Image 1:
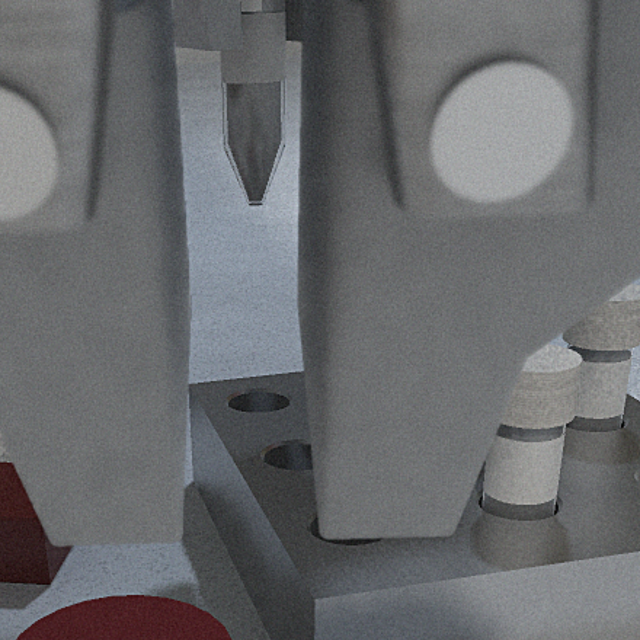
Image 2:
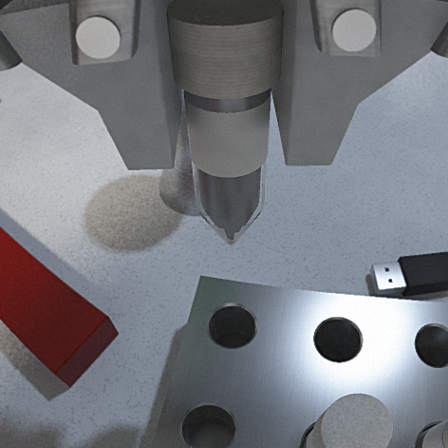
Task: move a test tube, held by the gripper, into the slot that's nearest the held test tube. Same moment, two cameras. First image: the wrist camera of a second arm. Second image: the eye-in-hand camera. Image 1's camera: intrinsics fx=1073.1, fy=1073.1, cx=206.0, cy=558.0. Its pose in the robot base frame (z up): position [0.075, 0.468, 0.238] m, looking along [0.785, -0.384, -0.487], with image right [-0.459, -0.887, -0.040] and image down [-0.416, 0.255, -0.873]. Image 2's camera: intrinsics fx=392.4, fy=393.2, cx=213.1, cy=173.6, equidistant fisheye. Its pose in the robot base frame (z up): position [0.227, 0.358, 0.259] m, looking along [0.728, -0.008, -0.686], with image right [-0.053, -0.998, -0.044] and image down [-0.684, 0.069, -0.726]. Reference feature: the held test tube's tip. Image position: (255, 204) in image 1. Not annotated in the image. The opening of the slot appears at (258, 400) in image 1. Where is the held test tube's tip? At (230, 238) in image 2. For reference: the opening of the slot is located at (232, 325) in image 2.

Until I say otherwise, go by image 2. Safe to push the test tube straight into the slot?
Yes. It's lined up and straight, so push it straight in.
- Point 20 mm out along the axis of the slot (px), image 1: (257, 313)
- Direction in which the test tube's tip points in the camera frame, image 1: [0.04, 0.87, 0.48]
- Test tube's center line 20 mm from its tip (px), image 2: (229, 167)
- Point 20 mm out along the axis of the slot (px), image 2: (231, 293)
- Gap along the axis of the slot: 43.2 mm
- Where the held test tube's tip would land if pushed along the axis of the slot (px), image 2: (232, 325)
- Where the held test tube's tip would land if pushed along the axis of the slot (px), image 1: (259, 400)

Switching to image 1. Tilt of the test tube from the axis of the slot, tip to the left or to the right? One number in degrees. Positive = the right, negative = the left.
0
